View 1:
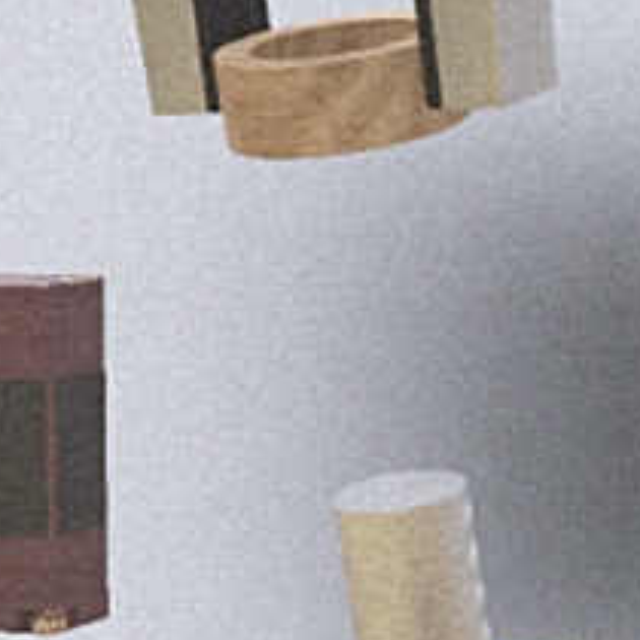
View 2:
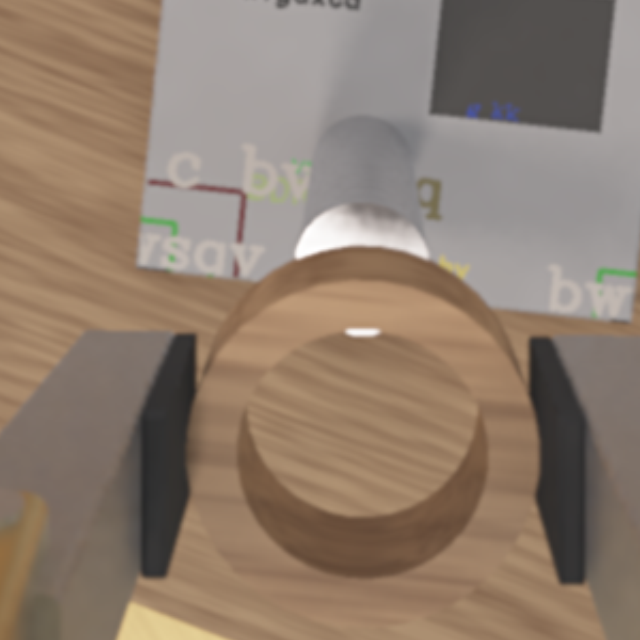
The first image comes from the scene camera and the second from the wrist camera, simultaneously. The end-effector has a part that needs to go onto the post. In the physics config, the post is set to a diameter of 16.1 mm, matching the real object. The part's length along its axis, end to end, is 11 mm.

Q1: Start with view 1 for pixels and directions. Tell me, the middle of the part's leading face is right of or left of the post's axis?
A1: Right
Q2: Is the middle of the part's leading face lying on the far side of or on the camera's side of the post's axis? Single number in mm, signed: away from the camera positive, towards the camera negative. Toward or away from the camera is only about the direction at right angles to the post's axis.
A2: +1.1
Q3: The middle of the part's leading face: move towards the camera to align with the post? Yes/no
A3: Yes
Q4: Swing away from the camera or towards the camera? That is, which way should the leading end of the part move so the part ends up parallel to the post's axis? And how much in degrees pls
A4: 0 degrees
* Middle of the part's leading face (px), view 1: (349, 129)
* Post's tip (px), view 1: (398, 491)
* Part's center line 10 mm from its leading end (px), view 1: (337, 44)
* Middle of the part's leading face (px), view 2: (362, 403)
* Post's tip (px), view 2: (362, 268)
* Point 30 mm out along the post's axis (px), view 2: (362, 360)
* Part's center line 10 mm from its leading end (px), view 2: (362, 451)
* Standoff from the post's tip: 43.8 mm
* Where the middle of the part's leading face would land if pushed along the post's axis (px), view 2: (362, 257)
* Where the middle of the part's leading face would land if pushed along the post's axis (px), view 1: (404, 487)
